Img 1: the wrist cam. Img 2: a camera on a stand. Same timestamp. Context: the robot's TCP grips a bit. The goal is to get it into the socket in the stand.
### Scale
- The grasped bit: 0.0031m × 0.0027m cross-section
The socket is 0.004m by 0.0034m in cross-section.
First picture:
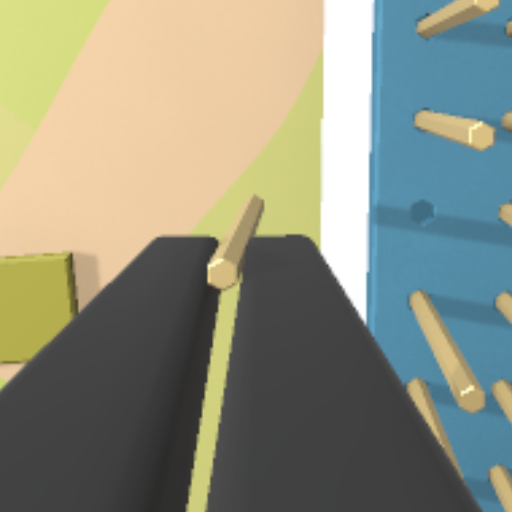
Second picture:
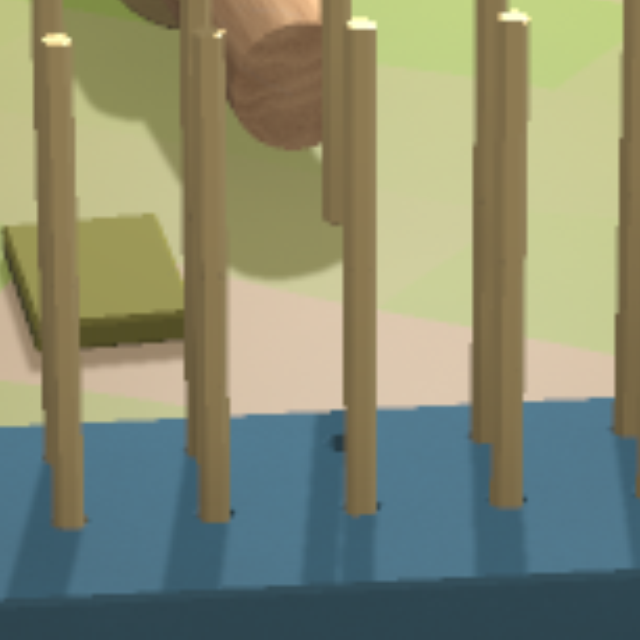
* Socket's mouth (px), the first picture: (422, 212)
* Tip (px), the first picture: (254, 205)
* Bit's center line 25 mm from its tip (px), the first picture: (242, 229)
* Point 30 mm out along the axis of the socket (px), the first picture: (450, 242)
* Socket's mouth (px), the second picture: (343, 442)
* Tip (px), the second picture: (337, 220)
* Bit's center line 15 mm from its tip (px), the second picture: (336, 84)
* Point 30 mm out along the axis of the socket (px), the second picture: (343, 163)
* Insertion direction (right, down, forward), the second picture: [0.05, 0.91, 0.42]
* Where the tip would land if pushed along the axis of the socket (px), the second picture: (337, 329)
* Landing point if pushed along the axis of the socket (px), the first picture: (258, 195)
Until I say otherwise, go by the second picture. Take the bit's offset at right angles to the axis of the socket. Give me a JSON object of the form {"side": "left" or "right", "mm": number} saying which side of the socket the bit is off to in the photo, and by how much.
{"side": "left", "mm": 0.6}
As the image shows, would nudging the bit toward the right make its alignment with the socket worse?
No
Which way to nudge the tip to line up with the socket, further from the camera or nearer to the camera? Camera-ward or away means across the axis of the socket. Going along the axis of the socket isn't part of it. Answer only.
Nearer
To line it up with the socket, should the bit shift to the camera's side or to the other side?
the camera's side
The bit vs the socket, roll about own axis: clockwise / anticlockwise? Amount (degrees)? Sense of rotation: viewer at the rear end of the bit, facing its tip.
Can't tell exactly from this view: somewhere between 22.0° clockwise and 10.0° anticlockwise. A closer look or another angle would help.
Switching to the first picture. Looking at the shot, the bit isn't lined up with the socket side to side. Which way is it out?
Left
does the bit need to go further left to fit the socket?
no
